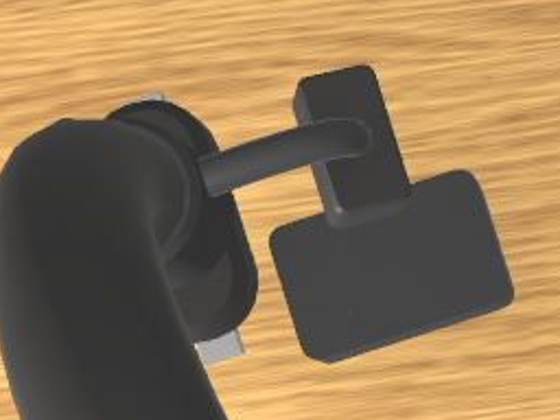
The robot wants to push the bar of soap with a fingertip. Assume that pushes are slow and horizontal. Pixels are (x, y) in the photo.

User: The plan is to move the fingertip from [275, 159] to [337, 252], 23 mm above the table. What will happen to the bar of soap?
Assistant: It slides, and turns counterclockwise by about 15° (seen from above).
